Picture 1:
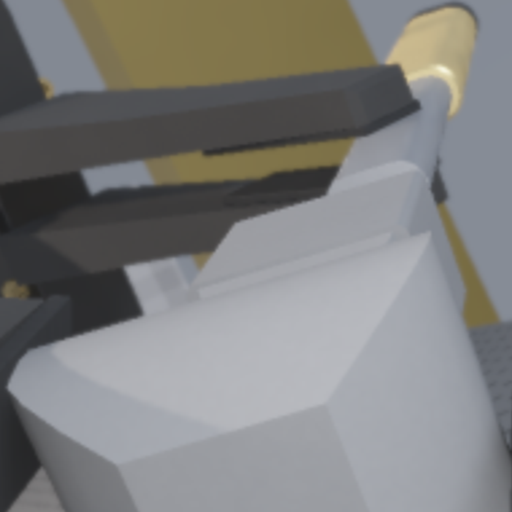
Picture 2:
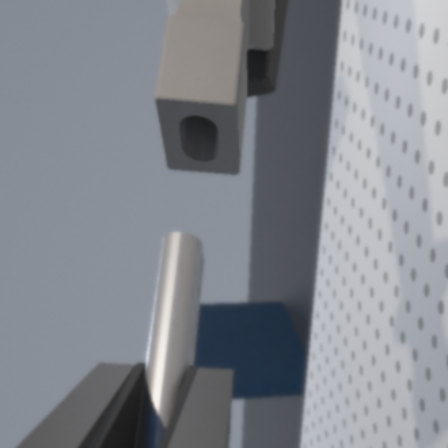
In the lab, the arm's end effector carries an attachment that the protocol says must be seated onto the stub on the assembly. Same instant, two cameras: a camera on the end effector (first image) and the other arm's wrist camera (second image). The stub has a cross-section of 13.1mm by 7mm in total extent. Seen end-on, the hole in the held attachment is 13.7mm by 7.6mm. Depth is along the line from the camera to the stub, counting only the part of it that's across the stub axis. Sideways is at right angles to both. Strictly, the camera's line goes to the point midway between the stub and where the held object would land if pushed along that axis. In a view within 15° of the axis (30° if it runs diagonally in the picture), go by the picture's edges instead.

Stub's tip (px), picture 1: [377, 195]
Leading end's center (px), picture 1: [350, 260]
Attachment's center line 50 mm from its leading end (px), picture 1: [265, 467]
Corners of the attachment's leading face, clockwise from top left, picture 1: [229, 224], [422, 166], [468, 296], [281, 352]
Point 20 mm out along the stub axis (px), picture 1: [360, 239]
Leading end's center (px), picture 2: [199, 139]
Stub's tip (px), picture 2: [184, 251]
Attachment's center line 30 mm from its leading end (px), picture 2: [213, 29]
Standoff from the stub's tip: 26 mm
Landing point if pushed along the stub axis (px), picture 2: [186, 250]
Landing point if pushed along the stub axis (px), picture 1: [374, 200]
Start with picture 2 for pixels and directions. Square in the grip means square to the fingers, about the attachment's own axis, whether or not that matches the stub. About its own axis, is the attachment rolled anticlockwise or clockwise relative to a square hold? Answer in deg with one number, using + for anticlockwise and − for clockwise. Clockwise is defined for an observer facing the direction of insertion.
+21
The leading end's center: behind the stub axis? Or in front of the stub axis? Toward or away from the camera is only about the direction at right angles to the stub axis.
In front
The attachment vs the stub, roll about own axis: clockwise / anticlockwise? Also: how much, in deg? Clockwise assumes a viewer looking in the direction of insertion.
Clockwise, 1°
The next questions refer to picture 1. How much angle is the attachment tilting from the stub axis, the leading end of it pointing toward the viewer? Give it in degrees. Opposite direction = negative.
+1
